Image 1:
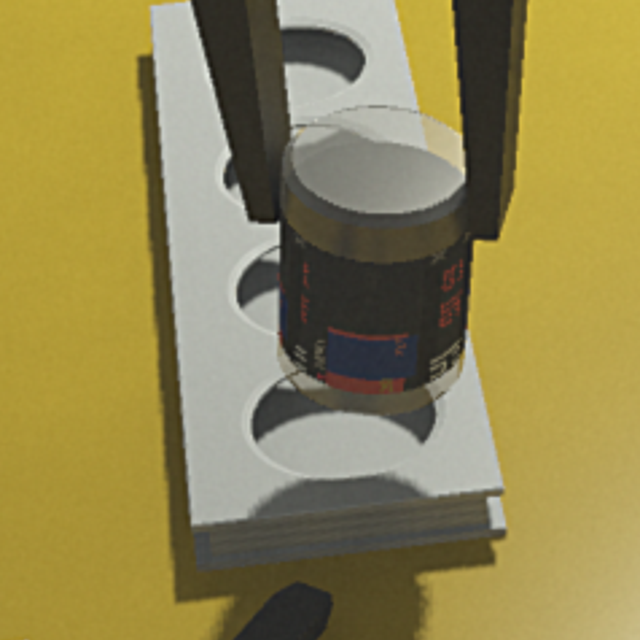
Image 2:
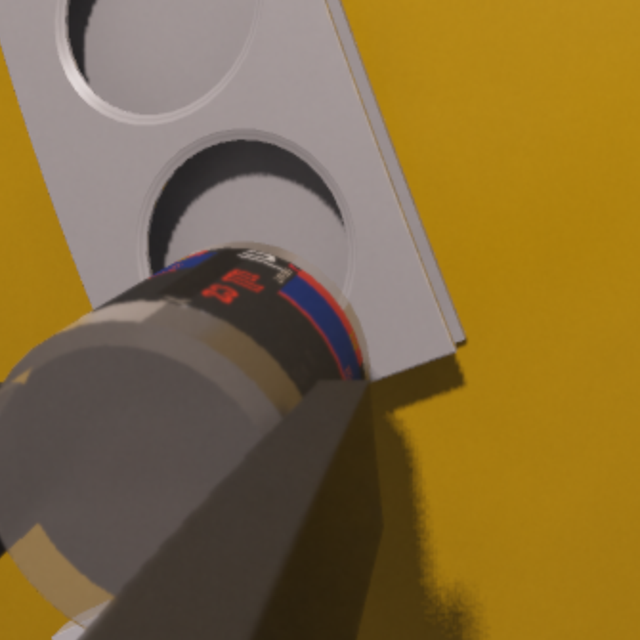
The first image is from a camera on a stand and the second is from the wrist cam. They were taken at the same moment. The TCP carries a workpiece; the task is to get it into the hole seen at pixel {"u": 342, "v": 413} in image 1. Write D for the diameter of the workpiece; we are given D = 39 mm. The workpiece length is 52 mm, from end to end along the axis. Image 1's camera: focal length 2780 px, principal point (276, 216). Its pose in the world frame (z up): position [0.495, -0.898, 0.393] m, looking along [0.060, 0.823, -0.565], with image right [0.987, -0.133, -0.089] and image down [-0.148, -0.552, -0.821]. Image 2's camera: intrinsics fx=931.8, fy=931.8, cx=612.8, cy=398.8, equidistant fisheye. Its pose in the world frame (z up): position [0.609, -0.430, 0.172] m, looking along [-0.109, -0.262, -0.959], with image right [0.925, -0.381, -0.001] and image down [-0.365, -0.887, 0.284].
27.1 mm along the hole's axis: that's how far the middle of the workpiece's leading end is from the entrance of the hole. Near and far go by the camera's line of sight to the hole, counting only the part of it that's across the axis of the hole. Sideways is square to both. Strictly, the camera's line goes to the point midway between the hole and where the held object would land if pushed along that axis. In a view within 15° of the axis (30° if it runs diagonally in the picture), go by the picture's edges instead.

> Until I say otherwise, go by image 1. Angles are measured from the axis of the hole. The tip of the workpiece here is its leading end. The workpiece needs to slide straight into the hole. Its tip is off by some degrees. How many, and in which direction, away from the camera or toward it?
4 degrees, away from the camera.
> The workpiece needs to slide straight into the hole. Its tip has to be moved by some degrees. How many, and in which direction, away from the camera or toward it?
4 degrees, toward the camera.
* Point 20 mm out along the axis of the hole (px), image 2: (194, 269)
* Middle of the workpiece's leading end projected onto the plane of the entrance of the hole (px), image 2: (303, 327)
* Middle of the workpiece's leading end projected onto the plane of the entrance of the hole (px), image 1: (379, 459)
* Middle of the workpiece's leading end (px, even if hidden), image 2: (249, 364)
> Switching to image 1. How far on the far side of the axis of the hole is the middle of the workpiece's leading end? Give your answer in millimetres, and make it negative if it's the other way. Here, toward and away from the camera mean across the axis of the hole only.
-16.8
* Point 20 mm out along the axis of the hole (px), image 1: (335, 340)
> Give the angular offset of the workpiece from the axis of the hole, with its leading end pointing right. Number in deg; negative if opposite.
-6
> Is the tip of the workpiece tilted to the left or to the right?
The tip is tilted to the left.
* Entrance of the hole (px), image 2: (240, 252)
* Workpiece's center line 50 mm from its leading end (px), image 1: (380, 167)
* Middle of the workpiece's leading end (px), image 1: (370, 359)
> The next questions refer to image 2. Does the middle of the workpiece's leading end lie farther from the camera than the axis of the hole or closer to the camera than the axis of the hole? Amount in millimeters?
Closer, 5.0 mm
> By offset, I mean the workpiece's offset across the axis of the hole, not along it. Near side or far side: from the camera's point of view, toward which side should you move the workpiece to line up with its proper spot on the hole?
Far side
